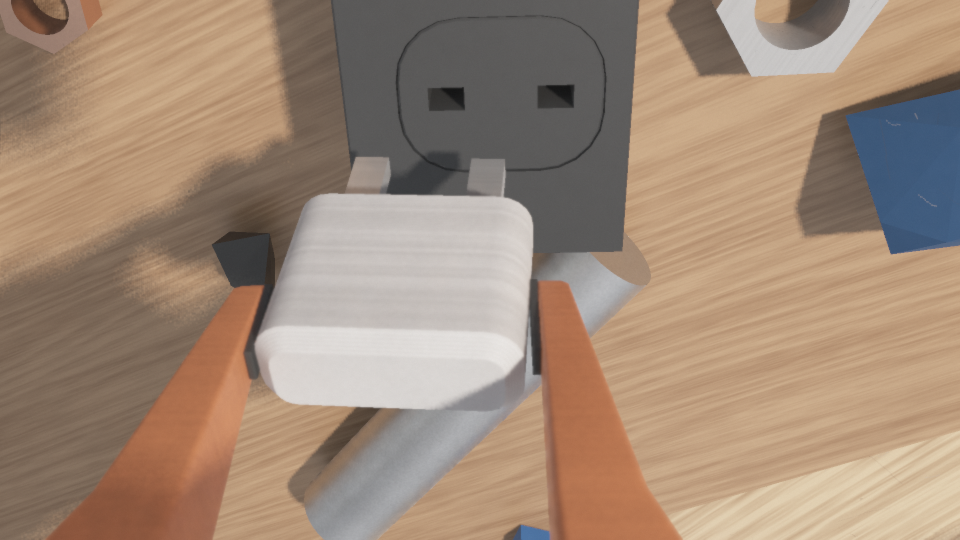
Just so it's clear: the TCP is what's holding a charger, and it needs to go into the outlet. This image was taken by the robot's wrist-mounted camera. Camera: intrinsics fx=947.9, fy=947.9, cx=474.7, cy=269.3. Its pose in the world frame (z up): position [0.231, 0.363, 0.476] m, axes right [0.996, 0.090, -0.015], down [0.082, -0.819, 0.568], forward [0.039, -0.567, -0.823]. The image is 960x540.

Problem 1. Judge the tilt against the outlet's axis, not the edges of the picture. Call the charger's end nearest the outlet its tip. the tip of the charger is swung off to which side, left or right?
right
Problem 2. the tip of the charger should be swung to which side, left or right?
left
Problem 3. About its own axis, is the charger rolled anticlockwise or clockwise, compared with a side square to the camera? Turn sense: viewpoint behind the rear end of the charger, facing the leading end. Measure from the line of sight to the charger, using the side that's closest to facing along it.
Anticlockwise
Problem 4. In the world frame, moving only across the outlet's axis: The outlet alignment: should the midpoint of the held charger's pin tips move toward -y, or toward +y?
+y
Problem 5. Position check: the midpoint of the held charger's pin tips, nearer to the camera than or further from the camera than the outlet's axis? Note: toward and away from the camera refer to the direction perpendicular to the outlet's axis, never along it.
Further
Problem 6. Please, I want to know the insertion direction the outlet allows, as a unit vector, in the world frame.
[0.00, 0.00, -1.00]
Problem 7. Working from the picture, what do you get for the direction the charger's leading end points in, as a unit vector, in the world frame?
[0.06, 0.13, -0.99]
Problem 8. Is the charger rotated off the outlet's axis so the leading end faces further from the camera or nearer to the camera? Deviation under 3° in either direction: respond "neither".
Nearer
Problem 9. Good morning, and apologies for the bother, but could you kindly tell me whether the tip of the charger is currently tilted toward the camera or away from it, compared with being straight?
Toward
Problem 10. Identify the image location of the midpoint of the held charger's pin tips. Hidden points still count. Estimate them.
[431, 165]
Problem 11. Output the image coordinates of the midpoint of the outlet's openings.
[500, 97]
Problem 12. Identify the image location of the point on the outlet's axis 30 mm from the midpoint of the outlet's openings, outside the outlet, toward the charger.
[502, 169]
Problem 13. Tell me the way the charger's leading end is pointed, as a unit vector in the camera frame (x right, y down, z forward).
[0.08, -0.66, 0.75]
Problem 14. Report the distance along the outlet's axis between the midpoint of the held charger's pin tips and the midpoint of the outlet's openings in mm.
17 mm
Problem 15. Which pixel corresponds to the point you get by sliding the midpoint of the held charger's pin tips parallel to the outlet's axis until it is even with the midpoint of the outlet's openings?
[435, 125]
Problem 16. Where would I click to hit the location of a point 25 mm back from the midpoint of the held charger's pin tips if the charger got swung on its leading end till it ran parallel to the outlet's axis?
[423, 236]
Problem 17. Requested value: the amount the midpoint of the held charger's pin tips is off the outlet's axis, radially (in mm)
15
